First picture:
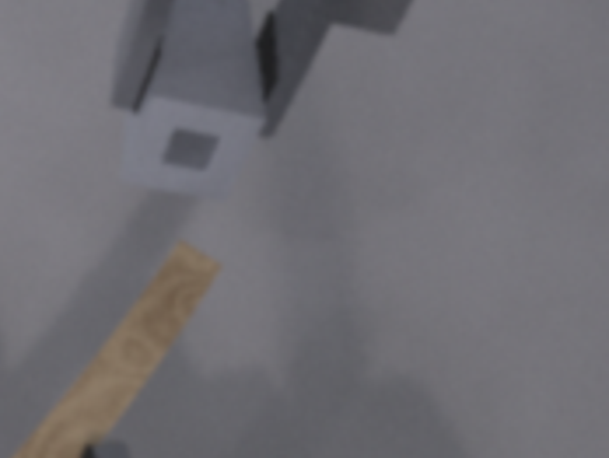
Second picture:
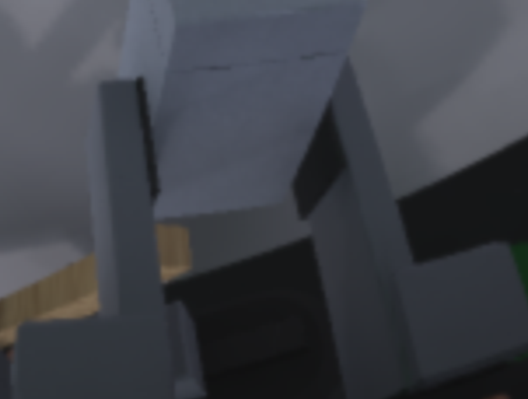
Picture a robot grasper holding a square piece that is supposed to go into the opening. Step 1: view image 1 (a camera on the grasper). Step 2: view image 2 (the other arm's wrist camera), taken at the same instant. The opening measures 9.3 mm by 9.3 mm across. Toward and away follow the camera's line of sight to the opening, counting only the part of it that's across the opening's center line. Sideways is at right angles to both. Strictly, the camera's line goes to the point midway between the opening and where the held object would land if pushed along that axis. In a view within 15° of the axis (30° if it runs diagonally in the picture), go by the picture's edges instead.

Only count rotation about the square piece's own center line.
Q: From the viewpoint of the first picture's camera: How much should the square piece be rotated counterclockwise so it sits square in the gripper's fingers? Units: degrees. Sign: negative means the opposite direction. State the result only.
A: -10
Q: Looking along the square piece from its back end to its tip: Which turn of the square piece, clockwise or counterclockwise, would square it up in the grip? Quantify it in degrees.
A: Clockwise, 10°
